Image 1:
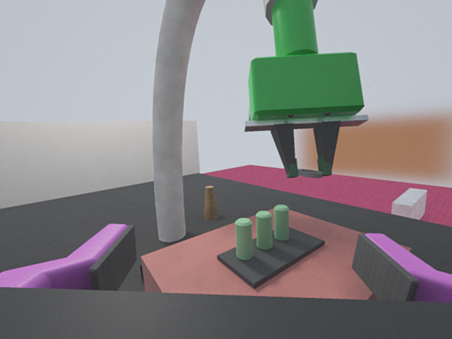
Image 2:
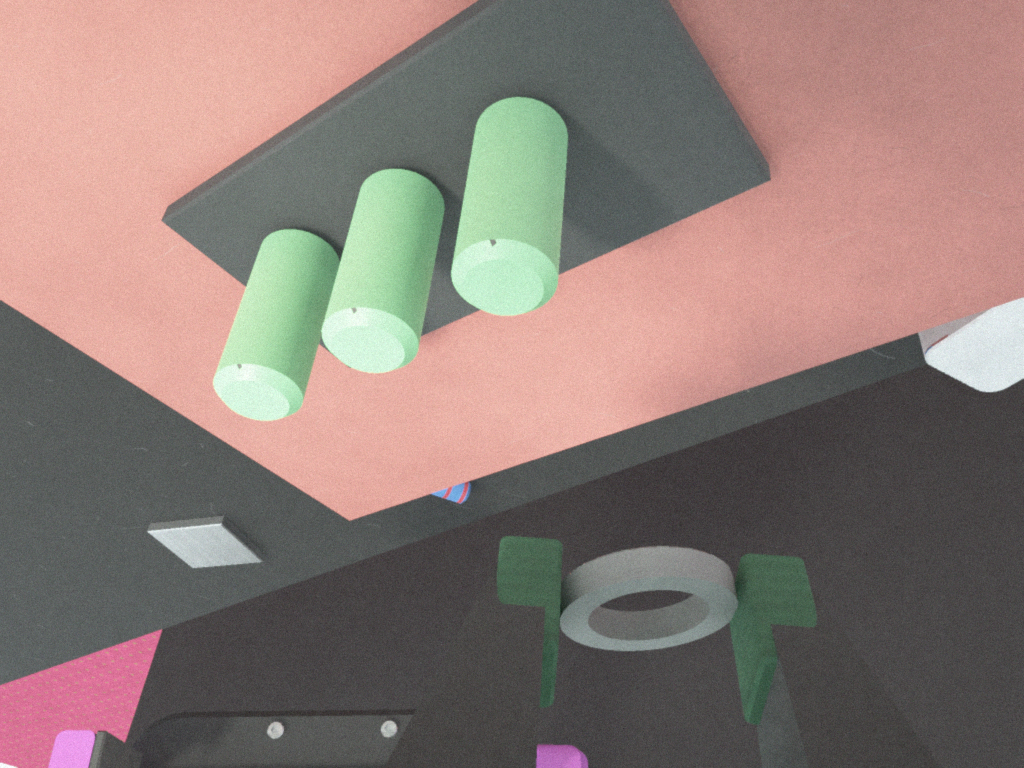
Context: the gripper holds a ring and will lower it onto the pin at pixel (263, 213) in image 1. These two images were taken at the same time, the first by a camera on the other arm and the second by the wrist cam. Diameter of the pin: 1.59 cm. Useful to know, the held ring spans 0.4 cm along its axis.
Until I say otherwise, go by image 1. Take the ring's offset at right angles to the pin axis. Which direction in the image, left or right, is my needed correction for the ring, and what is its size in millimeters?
Left, 43.3 mm
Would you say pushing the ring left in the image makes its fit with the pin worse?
No
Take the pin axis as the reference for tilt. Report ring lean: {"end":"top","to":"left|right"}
{"end":"top","to":"right"}
